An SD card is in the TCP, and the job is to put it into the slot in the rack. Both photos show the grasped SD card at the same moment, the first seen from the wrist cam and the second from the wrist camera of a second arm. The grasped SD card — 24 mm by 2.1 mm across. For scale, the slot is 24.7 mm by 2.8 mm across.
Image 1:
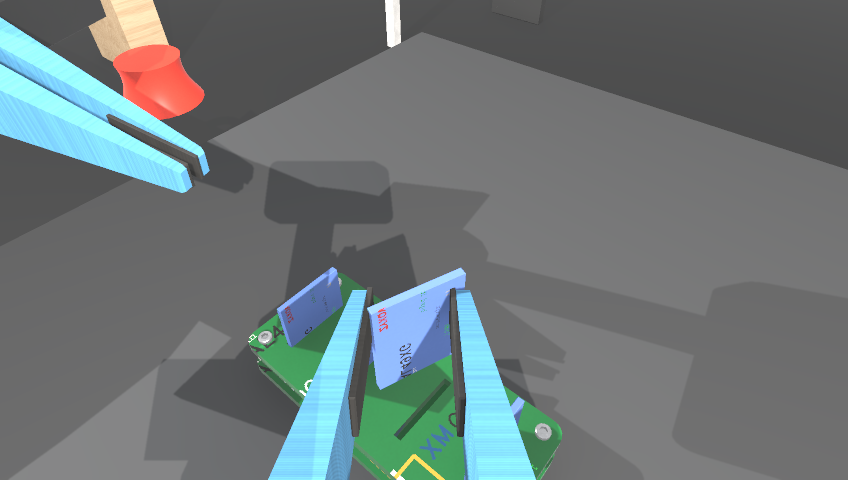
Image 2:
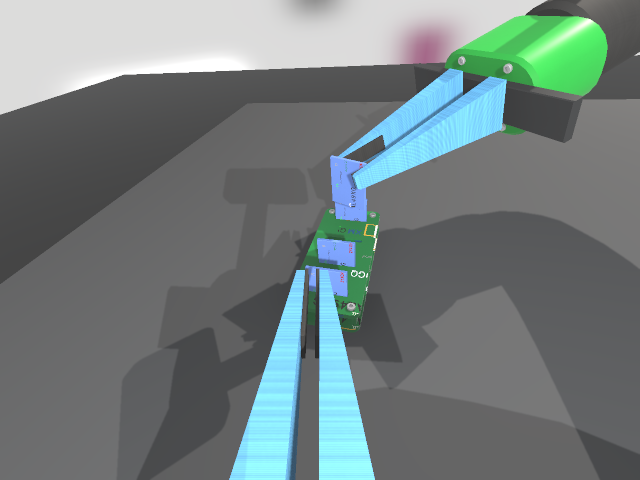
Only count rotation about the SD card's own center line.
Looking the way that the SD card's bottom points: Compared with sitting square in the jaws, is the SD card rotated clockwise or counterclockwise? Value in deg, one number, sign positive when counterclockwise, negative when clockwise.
+29.5
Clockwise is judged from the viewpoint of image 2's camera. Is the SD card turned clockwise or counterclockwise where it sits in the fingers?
Counterclockwise
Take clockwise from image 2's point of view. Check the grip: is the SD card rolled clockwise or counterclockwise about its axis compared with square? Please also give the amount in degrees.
Counterclockwise, 29.5 degrees
